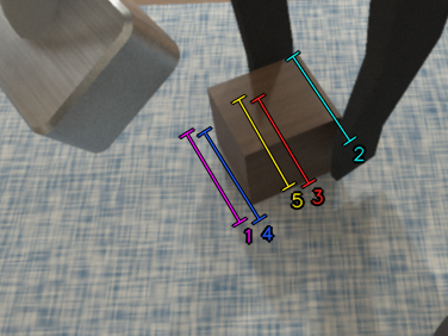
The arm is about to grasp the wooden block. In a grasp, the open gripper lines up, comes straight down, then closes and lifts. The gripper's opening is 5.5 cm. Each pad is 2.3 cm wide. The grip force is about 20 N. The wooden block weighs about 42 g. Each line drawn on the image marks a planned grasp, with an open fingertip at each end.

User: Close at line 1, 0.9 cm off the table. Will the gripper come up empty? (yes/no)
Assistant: yes
